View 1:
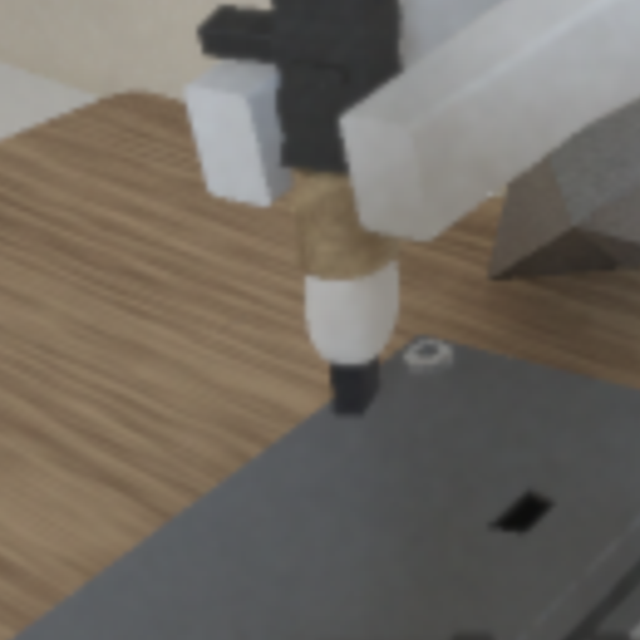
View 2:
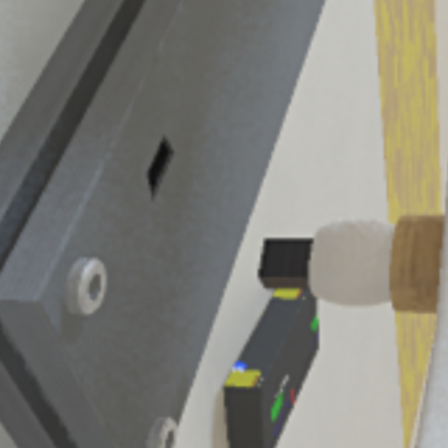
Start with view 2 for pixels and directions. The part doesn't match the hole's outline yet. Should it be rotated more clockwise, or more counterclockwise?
It should be rotated more clockwise.
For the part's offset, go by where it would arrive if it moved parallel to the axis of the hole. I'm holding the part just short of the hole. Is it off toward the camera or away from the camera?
It's off away from the camera.
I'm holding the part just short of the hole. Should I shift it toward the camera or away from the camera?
I should shift it toward the camera.
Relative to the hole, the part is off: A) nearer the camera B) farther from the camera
B
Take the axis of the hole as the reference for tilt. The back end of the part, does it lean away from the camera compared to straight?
No
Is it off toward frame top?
No
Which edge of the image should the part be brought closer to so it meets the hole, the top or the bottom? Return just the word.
top
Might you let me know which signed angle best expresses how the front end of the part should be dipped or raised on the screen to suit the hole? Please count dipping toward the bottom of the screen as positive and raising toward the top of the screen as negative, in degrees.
-3°
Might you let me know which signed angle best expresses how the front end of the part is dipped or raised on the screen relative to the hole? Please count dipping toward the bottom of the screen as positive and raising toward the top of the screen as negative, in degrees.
+3°
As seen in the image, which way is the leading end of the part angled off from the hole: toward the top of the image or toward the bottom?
bottom
